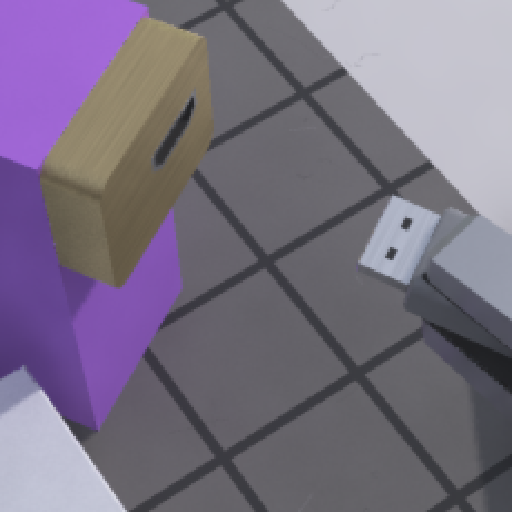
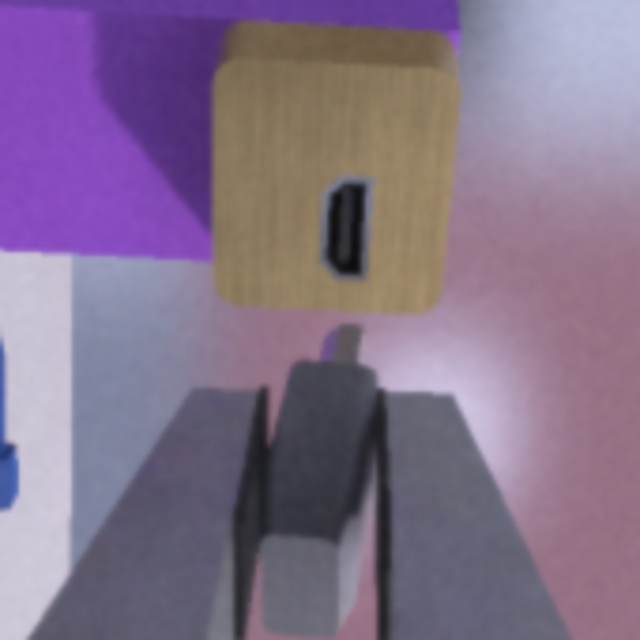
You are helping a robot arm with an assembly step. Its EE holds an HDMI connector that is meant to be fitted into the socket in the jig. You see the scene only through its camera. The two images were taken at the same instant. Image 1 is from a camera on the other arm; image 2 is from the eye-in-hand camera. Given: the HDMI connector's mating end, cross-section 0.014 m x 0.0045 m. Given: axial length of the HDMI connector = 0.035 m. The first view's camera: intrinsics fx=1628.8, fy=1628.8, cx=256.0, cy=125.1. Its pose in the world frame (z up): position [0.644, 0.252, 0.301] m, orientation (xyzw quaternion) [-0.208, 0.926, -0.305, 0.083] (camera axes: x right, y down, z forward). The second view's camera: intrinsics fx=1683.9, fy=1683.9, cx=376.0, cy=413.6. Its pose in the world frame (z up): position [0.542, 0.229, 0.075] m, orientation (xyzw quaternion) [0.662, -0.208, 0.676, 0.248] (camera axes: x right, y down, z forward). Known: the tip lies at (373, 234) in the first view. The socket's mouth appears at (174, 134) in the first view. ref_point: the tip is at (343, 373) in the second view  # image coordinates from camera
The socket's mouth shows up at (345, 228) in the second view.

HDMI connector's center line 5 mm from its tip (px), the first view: (401, 247)
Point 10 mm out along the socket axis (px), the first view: (227, 154)
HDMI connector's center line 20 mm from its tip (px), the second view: (320, 486)
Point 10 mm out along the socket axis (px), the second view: (344, 269)
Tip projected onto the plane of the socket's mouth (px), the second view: (348, 198)
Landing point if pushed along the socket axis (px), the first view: (162, 153)
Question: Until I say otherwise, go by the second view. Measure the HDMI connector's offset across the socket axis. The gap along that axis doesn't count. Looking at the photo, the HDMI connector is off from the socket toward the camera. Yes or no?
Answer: Yes
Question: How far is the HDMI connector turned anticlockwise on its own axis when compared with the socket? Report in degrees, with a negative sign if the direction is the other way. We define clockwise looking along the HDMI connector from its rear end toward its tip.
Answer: 2
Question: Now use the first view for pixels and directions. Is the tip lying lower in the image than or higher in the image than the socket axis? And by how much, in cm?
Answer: Lower, 0.4 cm
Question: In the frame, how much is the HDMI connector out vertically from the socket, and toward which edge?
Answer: 4 mm, toward the bottom edge
